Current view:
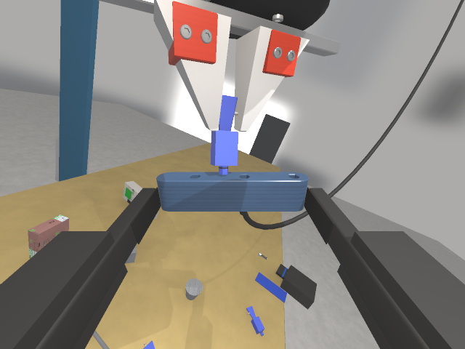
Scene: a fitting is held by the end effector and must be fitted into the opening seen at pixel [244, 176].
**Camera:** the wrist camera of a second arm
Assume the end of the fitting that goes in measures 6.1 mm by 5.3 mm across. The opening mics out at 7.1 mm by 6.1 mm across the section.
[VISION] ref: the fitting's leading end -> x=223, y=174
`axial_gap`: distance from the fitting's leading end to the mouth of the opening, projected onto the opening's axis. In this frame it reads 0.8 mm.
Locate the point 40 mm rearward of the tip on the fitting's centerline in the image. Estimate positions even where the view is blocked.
x=225, y=106
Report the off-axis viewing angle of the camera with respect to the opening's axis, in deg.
68°
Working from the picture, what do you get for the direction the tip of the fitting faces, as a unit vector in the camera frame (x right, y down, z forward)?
[-0.04, 0.99, 0.15]
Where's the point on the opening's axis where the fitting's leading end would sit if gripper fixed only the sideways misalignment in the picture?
x=244, y=174
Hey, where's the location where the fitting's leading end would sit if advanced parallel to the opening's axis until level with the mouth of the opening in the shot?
x=223, y=175
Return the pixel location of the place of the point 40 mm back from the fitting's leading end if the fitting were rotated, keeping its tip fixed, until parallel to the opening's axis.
x=221, y=104
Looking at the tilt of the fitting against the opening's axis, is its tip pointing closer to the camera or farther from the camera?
closer
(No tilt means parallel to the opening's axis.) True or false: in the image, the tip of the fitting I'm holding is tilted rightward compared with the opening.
False
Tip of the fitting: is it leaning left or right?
Left.
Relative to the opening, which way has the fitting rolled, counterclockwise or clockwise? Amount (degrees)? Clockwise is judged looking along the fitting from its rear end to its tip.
Can't tell exactly from this view: probably between 2° clockwise and 45° counterclockwise. I'd look again from closer, or from another side.
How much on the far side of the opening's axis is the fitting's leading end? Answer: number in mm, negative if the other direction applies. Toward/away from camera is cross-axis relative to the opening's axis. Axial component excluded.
+1.2
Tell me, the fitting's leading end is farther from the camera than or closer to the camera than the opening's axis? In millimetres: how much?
farther, 1.2 mm
